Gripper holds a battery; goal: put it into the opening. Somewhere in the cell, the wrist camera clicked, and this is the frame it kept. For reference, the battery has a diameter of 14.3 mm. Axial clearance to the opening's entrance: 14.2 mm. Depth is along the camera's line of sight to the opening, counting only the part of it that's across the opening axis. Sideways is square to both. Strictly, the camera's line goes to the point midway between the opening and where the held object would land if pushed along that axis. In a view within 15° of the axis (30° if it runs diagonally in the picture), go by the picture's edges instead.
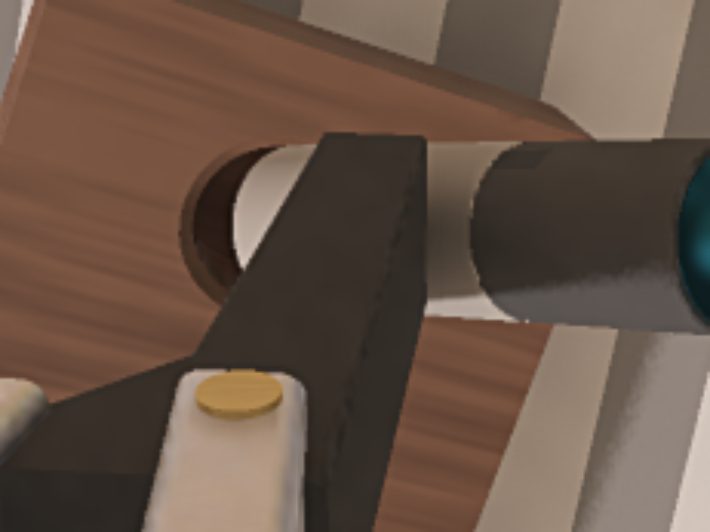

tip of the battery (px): [295, 225]
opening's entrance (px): [277, 229]
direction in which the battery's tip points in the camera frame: [-0.73, -0.02, 0.68]
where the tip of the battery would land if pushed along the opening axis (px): [273, 184]

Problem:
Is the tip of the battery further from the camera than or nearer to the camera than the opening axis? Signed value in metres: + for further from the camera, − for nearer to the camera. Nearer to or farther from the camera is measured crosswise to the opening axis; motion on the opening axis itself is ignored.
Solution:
-0.004

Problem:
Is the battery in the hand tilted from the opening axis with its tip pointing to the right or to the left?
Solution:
left

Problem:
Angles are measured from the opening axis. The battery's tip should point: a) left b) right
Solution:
b
